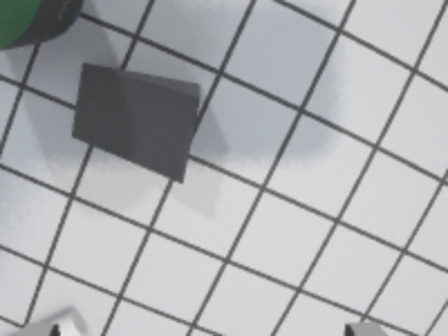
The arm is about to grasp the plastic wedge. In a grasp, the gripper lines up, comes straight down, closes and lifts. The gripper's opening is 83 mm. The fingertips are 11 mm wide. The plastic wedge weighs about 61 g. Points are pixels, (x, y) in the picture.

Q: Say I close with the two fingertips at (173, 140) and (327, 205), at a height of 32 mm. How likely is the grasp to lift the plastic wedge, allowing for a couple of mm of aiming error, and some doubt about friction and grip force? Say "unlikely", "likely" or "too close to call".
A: unlikely
